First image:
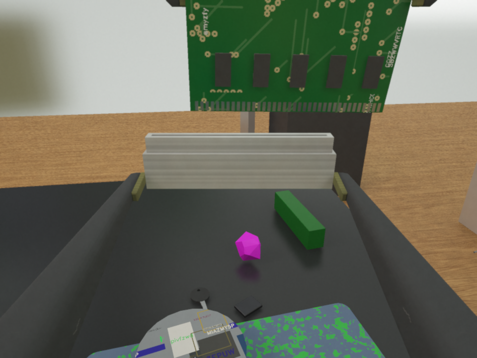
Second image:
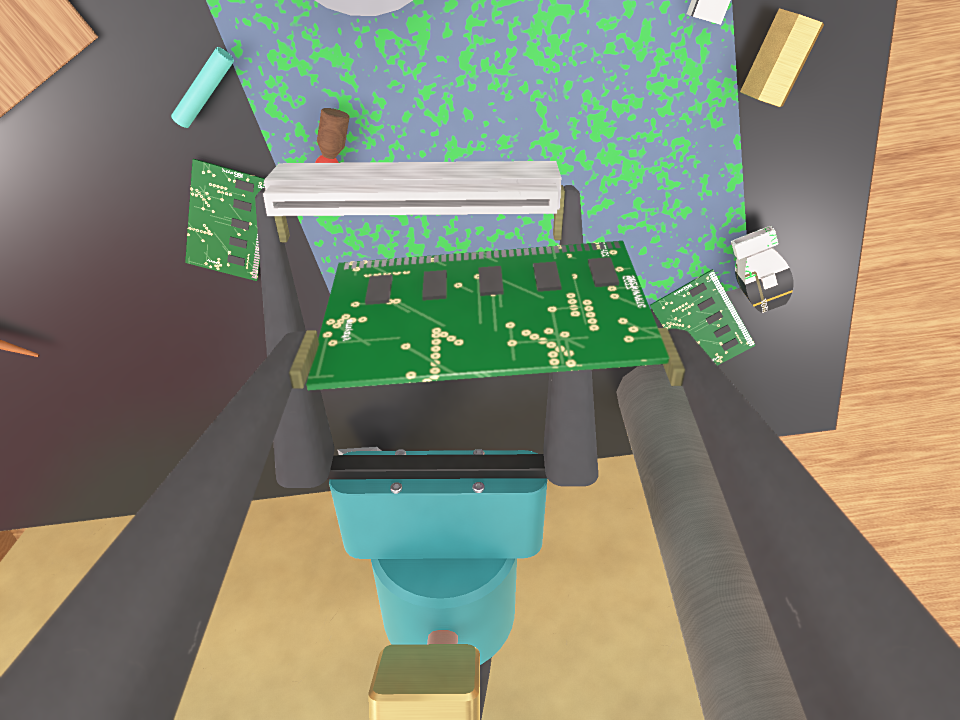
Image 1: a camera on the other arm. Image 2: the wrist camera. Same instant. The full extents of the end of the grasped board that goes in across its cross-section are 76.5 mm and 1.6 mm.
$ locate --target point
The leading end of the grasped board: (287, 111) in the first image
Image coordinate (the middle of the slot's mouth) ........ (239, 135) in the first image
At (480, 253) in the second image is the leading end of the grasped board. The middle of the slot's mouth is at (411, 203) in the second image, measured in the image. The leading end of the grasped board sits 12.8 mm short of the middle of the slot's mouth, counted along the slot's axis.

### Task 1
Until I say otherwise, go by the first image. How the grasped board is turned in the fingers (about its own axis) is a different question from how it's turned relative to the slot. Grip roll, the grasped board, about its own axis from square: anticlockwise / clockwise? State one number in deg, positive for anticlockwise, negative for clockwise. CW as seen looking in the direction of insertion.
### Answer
3.6
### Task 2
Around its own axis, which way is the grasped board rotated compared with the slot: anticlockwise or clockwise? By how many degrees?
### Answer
3.7 deg anticlockwise
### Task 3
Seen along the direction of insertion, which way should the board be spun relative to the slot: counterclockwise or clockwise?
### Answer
It should be spun clockwise.
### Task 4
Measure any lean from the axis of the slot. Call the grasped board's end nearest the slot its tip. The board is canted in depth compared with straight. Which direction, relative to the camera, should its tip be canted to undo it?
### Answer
Toward the camera
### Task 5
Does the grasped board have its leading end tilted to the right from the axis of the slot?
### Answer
no
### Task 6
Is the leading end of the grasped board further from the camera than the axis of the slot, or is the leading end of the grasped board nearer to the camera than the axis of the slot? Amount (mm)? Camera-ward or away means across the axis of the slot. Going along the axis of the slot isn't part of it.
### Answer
8 mm nearer
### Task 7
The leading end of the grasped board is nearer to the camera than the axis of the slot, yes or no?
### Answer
yes
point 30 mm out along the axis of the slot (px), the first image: (239, 63)
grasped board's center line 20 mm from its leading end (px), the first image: (293, 58)
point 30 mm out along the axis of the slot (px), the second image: (399, 246)
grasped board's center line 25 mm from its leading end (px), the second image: (483, 306)
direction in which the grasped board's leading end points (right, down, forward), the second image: [-0.03, -0.62, 0.78]
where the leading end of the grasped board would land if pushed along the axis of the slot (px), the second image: (480, 235)
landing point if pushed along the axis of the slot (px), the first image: (285, 142)
